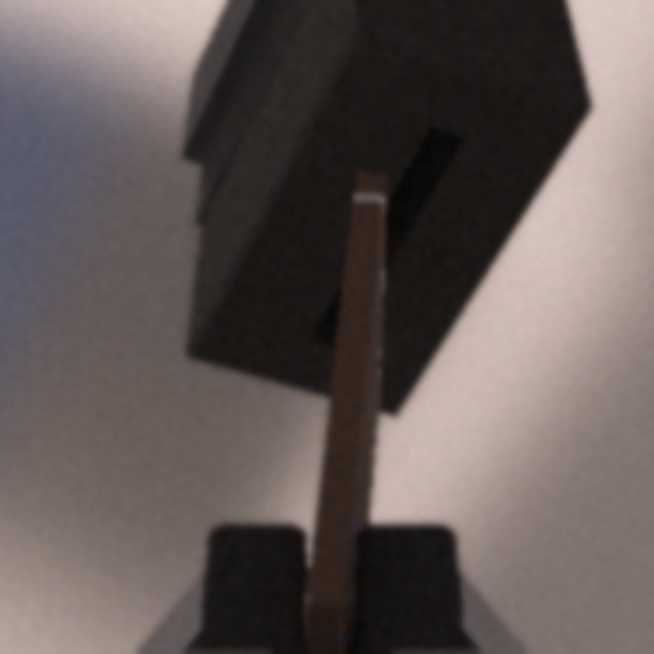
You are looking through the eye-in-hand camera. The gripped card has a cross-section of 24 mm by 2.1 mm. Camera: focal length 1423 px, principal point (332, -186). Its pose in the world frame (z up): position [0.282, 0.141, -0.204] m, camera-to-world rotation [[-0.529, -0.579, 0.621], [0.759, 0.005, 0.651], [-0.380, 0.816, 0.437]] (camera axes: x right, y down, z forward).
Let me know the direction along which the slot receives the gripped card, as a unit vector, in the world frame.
[0.82, 0.58, 0.00]
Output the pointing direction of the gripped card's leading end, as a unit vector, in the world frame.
[0.77, 0.64, -0.07]
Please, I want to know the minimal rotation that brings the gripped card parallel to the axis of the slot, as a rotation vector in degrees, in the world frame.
[2, -3, -5]
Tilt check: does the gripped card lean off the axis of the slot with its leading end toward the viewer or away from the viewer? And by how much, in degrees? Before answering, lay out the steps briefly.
If it were straight, the gripped card would be seen about 46° from end-on
It's seen about 48° from end-on
Its tail end leans 48 - 46 = 2° away from the viewer, so its leading end points toward the viewer
Final answer: 2° toward
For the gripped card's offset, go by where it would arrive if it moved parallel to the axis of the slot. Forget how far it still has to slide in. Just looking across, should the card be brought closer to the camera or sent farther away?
farther away
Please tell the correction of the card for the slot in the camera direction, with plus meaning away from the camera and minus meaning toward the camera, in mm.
+1.1 mm
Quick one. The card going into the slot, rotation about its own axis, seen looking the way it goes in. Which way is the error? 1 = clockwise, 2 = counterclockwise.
2
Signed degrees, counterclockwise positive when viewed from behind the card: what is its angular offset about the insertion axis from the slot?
+22
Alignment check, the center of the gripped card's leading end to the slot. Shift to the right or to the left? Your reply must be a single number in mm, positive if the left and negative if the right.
-1.2
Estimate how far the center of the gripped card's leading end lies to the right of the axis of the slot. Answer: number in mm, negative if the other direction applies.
-1.2
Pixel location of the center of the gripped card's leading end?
(370, 287)
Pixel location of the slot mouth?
(383, 243)
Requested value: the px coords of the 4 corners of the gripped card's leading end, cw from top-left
(357, 169), (386, 171), (381, 393), (355, 391)
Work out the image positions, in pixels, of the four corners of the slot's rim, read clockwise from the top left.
(430, 126), (465, 137), (340, 349), (308, 340)
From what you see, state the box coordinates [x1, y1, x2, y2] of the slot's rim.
[308, 126, 465, 349]
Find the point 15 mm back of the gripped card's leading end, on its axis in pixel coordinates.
(352, 462)
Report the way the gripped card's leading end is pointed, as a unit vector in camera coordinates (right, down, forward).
[0.10, -0.50, 0.86]
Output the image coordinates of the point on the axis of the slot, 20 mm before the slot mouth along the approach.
(391, 461)
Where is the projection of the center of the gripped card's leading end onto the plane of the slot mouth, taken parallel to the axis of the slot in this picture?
(368, 234)
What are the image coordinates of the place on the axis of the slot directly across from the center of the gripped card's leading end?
(385, 297)
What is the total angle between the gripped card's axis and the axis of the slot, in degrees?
6
